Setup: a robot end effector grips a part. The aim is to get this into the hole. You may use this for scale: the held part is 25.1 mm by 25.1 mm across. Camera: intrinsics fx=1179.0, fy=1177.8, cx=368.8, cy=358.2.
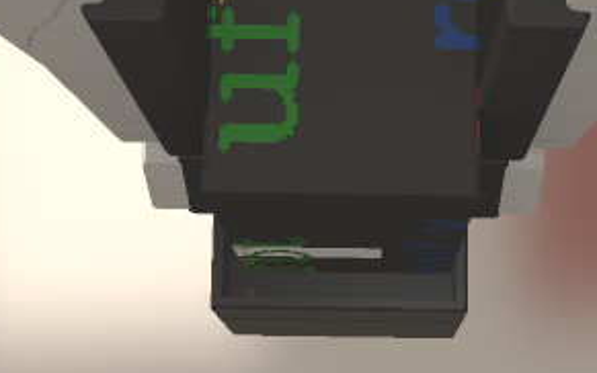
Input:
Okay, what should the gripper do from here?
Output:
It's lined up and straight, so guide it straight in.
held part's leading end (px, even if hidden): (349, 174)
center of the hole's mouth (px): (341, 184)
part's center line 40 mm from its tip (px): (342, 58)
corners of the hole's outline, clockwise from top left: (228, 70), (458, 73), (456, 300), (221, 296)
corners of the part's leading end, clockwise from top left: (255, 79), (447, 82), (445, 270), (250, 267)
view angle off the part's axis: 15°
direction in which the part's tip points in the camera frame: [0.00, 0.11, 0.99]

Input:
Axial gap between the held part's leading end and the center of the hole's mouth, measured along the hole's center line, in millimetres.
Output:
Unclear from nearly end-on: about 0 to 10 mm. A side view would help.
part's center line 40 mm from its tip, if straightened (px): (342, 58)
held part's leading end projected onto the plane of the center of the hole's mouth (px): (350, 183)
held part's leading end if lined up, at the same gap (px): (340, 175)
